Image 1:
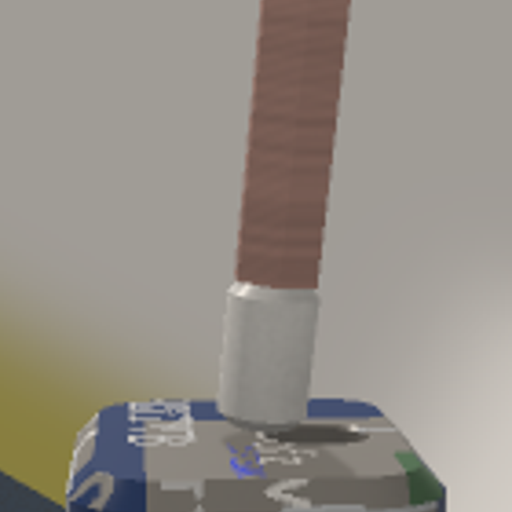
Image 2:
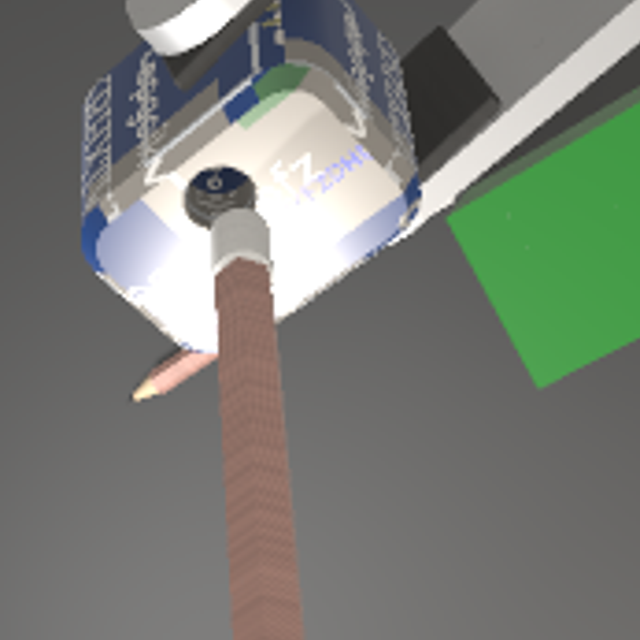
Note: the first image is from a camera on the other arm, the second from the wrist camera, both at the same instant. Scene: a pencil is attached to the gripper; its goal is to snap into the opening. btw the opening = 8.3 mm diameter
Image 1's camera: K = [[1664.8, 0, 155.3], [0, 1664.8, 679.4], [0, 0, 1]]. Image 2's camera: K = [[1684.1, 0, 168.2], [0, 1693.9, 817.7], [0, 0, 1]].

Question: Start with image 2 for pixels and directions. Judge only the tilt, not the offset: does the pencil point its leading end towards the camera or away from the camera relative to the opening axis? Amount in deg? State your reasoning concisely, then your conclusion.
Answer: Leading end at (239, 231)
50 mm back along its center line: (258, 496)
If it were straight, that would be at (260, 540)
The difference has a component of 41.6 px towards the camera
At about 7.1 px/mm, that's 41.6 / 7.1 = 5.9 mm
Its back end leans asin(5.9 / 50) = 7° that way, so its leading end points away from the camera
Answer: away, 7°
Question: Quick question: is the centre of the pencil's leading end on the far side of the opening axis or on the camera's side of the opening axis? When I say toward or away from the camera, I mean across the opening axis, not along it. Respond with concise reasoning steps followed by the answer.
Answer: Image 2: leading end at (239, 231), opening at (220, 199)
Image 1: leading end at (260, 423), opening at (317, 434)
Let g be the gap along the axis, d the offset away from image 2's camera, and s the offset to the right in image 2
s ≈ 2.0 mm
In image 2 it looks 3.8 mm out along the axis: 0.58 g + 0.82 d - 0.01 s = 3.8
In image 1 it looks 0.8 mm out along the axis: 0.98 g + 0.1 d - 0.16 s = 0.8
Solving: g = 0.7 mm, d = 4.1 mm
Answer: far side
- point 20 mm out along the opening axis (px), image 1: (322, 173)
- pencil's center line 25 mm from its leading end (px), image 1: (294, 97)
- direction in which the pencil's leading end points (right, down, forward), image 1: [-0.08, 0.92, 0.39]
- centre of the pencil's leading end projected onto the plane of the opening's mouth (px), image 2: (239, 228)
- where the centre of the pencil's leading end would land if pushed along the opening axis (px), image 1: (260, 432)
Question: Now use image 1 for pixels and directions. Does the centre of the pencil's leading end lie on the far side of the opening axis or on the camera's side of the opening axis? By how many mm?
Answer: far side, 0.5 mm
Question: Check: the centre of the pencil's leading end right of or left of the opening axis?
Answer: left
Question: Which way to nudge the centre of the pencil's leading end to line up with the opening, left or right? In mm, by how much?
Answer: right, 4.6 mm
